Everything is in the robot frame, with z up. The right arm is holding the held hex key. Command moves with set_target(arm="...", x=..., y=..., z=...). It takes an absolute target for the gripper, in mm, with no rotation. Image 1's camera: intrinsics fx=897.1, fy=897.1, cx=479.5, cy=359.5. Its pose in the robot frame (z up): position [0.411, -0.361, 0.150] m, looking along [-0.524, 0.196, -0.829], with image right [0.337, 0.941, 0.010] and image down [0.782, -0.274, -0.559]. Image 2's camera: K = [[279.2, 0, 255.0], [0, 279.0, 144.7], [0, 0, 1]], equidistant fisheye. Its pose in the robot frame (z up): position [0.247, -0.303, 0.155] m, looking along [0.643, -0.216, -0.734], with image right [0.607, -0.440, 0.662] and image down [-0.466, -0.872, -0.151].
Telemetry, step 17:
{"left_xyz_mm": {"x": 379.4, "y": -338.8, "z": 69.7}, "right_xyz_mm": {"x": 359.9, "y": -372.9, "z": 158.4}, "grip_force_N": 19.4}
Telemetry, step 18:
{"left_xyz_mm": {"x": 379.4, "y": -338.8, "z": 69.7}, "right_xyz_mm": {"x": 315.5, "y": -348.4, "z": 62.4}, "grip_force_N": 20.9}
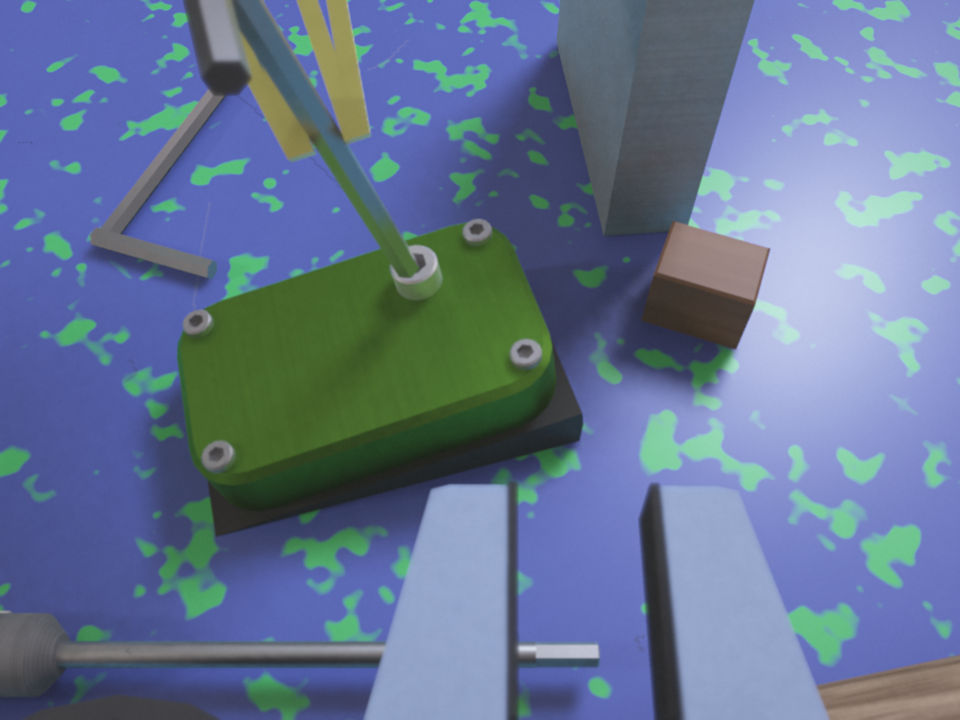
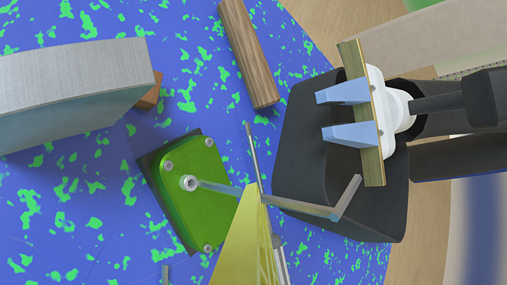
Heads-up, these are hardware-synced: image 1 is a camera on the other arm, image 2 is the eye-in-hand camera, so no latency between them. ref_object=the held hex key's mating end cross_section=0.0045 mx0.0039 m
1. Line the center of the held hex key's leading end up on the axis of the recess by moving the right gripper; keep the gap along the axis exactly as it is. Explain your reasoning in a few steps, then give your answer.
Now at {"x": 315.5, "y": -348.4, "z": 62.4}
Move by {"x": -2.9, "y": 1.3, "z": 0.2}
x: 315.5 - 2.9 = 312.6
y: -348.4 + 1.3 = -347.1
z: 62.4 + 0.2 = 62.6
So: set_target(arm="right", x=312.6, y=-347.1, z=62.6)
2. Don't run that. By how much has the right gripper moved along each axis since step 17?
{"x": -44.4, "y": 24.5, "z": -96.0}
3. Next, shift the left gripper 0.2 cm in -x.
set_target(arm="left", x=377.4, y=-338.8, z=69.7)
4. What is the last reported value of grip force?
20.9 N
